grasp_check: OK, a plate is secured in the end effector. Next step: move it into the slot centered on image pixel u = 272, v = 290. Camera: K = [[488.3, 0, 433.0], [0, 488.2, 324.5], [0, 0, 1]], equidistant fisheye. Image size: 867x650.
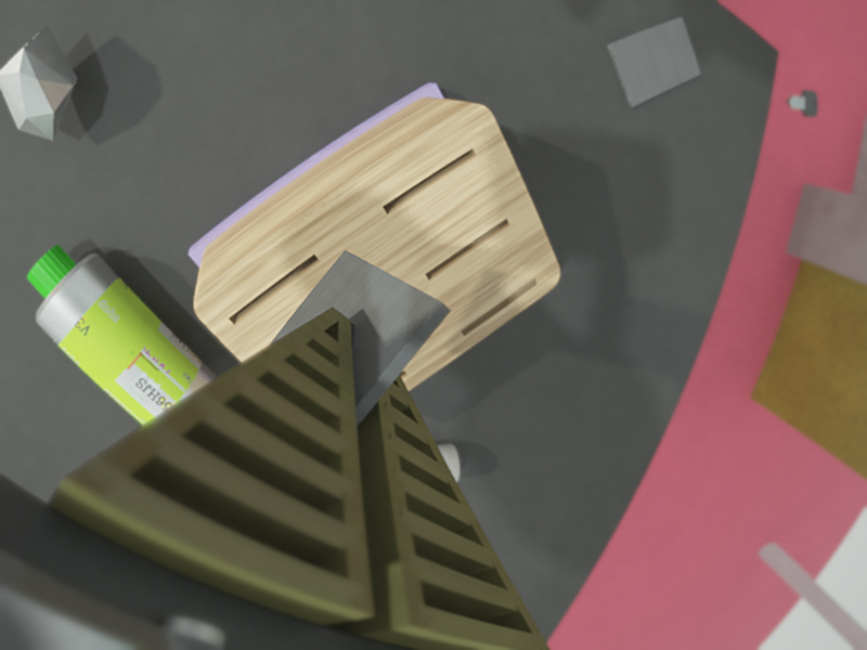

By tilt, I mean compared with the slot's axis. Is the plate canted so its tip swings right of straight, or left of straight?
Left

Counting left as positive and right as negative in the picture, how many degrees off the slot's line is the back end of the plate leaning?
-5°

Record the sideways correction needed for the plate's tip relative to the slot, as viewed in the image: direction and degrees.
Right, 5°

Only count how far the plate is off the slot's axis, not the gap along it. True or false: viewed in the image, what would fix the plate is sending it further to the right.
False

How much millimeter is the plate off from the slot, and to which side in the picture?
7.7 mm to the right

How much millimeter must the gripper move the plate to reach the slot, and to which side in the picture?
7.7 mm to the left

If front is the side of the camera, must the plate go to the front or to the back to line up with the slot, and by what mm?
To the back, 7.0 mm.

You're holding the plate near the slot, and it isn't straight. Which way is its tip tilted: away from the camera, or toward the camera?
away

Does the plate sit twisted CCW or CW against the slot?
It sits twisted 13° CCW.

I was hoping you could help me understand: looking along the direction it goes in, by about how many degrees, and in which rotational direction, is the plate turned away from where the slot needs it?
13° counterclockwise
